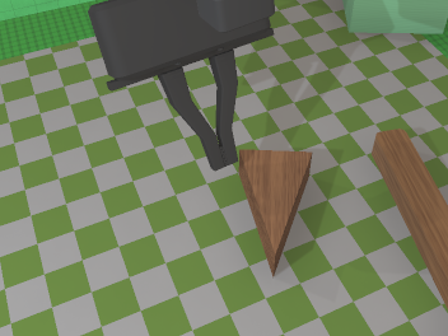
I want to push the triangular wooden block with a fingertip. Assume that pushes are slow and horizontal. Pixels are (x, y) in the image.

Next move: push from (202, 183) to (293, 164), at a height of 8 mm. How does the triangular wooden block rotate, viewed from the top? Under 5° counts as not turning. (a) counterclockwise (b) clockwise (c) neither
b

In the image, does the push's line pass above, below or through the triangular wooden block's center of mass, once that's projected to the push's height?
Above it

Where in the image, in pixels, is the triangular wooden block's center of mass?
(274, 194)

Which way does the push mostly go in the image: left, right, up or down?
right
